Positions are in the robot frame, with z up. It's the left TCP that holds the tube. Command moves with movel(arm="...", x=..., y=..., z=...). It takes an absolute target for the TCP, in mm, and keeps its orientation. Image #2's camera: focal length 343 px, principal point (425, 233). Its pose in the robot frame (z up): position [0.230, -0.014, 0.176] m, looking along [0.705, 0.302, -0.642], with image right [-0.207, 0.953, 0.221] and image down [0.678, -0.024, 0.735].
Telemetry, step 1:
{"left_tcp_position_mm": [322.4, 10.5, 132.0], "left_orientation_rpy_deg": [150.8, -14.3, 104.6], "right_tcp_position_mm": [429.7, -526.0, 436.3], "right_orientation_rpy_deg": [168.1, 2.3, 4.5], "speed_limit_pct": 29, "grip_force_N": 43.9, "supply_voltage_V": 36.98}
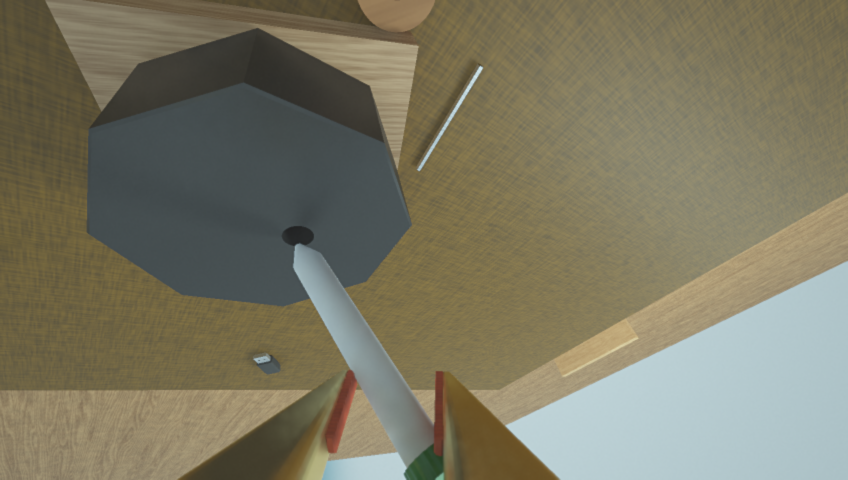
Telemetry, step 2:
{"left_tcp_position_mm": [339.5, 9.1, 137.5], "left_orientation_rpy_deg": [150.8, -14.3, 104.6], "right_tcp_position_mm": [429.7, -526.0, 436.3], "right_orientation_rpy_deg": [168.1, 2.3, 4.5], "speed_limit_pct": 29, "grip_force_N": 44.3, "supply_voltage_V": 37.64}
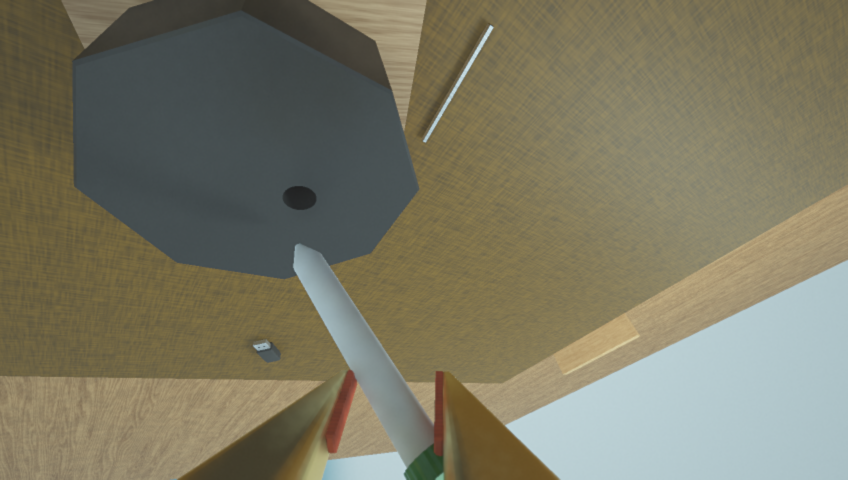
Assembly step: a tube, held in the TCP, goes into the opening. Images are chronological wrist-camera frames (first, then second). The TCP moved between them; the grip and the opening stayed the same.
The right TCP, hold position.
movel(arm="right", x=429.7, y=-526.0, z=436.3)
